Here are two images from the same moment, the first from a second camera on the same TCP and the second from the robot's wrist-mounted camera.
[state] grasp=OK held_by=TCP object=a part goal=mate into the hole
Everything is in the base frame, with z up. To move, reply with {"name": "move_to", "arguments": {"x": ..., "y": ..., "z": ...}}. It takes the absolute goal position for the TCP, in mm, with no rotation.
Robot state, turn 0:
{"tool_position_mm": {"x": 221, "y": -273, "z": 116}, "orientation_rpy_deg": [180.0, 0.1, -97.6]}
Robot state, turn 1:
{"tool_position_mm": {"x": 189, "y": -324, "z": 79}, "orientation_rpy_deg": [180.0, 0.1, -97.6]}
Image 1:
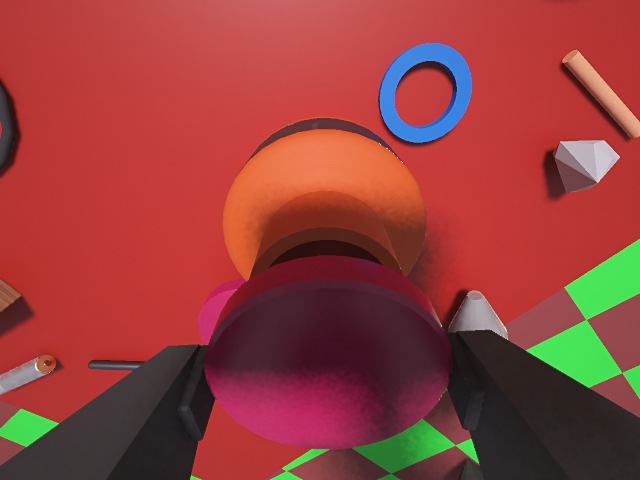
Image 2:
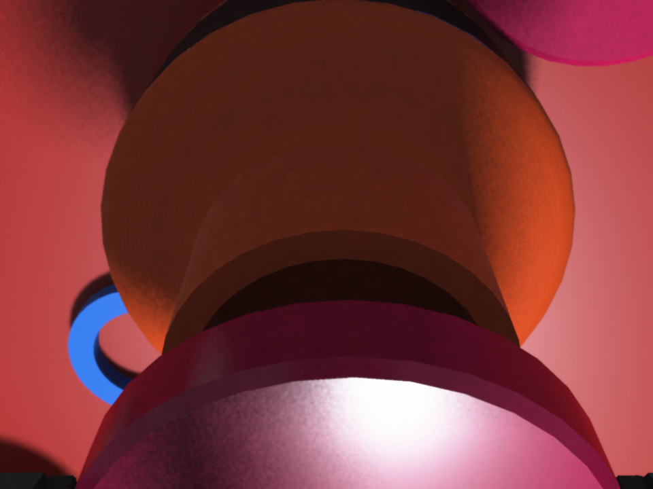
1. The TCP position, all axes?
{"x": 189, "y": -324, "z": 79}

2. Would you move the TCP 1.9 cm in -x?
{"name": "move_to", "arguments": {"x": 170, "y": -324, "z": 79}}

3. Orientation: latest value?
[180.0, 0.1, -97.6]

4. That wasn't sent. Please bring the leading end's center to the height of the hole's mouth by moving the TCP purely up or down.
{"name": "move_to", "arguments": {"x": 189, "y": -324, "z": 77}}
